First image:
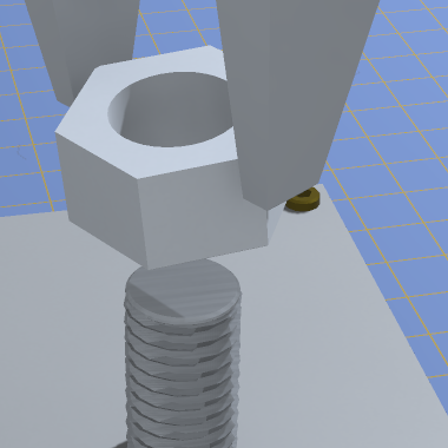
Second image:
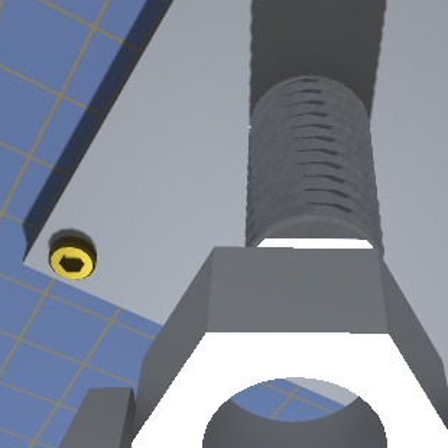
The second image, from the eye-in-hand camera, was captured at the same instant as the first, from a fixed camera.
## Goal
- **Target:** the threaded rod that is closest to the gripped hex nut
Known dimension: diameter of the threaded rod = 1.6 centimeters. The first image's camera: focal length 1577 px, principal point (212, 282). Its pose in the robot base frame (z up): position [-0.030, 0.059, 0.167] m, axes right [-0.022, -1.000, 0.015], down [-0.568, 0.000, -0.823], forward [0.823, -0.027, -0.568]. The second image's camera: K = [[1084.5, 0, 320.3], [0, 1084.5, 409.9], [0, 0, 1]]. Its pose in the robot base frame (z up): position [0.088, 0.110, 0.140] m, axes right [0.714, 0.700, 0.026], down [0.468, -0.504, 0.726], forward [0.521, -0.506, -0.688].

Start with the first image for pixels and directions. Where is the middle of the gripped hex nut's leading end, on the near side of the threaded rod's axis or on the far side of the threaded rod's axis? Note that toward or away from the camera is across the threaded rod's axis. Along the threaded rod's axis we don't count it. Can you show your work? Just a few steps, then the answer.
The first image: leading end at (184, 199), threaded rod at (182, 285)
The second image: leading end at (293, 358), threaded rod at (314, 274)
Let g be the gap along the axis, d the offset away from the first image's camera, and s the offset to the right in the first image
s ≈ 0.2 mm
In the first image it looks 10.9 mm out along the axis: 0.82 g + 0.57 d = 10.9
In the second image it looks -2.4 mm across the axis (right is positive): 0.69 d - 0.72 s = -2.4
Solving: g = 15.6 mm, d = -3.3 mm
Final answer: near side

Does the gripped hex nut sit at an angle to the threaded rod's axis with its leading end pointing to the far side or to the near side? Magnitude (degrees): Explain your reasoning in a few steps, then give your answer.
If it were straight, the gripped hex nut would be seen about 58° from end-on
It's seen about 54° from end-on
Its back end leans 58 - 54 = 4° to the near side, so its leading end points to the far side
Final answer: 4° to the far side

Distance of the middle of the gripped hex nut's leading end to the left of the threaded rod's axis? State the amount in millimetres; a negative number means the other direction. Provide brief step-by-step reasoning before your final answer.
Leading end at (184, 199), threaded rod at (182, 285)
Gap along the axis ≈ 15.5 mm
Pushed straight on, it lands at (184, 299)
Its miss has a component of 1.4 px right
Scale that way ≈ 7.57 px/mm
Offset = 1.4 / 7.57 = 0.2 mm
Final answer: -0.2

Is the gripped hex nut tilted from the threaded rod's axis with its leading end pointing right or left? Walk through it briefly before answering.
Leading end at (184, 199)
10 mm back along its center line: (178, 133)
If it were straight, that would be at (185, 129)
The difference has a component of 7.0 px left
At about 8.2 px/mm, that's 7.0 / 8.2 = 0.9 mm
Its back end leans asin(0.9 / 10) = 5° that way, so its leading end points right
Final answer: right

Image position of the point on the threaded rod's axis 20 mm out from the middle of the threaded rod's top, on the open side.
(183, 155)

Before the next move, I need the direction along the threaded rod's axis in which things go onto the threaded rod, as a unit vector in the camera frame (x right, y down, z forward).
[-0.02, 0.82, 0.57]

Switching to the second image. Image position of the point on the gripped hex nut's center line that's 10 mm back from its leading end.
(294, 423)

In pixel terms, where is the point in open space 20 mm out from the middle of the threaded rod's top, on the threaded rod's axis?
(319, 405)

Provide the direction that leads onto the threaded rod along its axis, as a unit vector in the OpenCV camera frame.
[-0.03, -0.73, 0.69]

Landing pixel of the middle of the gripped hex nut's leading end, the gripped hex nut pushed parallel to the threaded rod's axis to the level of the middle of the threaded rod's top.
(292, 259)

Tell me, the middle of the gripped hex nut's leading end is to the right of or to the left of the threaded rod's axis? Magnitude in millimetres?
2.4 mm left
